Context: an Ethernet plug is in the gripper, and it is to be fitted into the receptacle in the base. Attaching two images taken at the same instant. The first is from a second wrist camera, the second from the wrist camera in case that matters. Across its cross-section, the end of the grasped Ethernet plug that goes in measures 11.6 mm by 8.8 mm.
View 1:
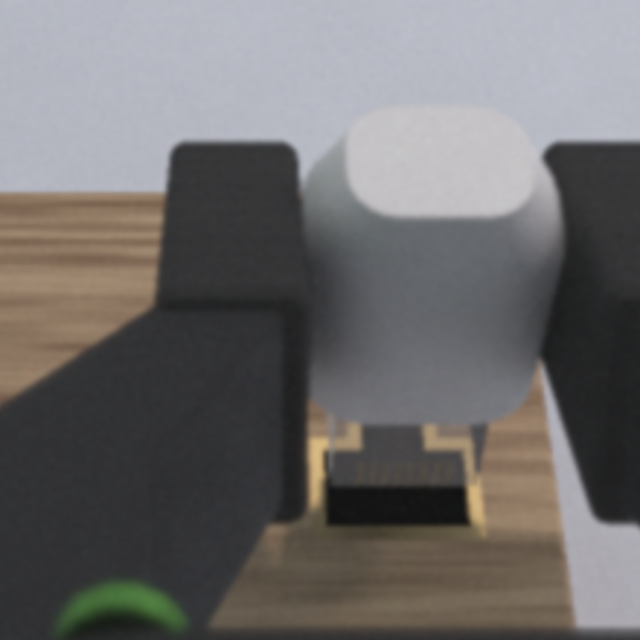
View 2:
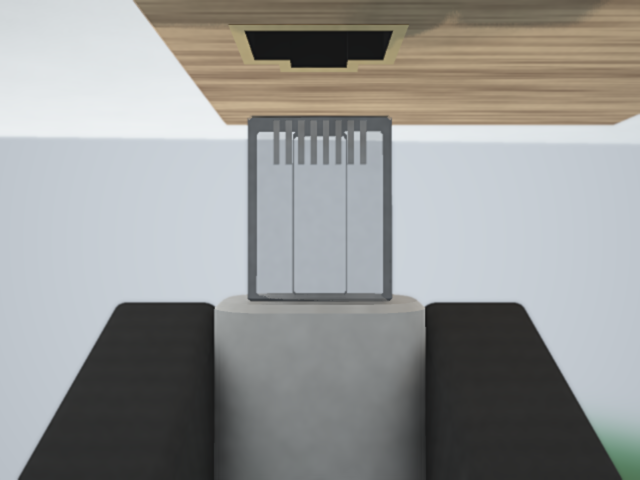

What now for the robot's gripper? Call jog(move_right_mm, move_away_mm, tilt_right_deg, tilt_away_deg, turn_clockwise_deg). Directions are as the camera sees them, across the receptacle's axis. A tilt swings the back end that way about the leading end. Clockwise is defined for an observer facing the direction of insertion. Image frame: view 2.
jog(-0.1, 0.1, 0, 0, 0)
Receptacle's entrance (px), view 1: [395, 487]
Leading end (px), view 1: [400, 448]
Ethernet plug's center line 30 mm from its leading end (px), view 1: [429, 233]
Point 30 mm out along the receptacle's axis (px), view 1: [423, 287]
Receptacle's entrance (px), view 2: [318, 45]
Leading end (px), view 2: [319, 124]
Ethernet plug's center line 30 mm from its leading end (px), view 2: [320, 474]
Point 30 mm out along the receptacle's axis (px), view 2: [318, 393]
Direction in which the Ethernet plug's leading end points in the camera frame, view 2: [0.00, -1.00, 0.02]
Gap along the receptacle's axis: 7 mm
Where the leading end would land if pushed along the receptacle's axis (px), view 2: [319, 45]
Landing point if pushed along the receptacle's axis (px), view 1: [394, 488]
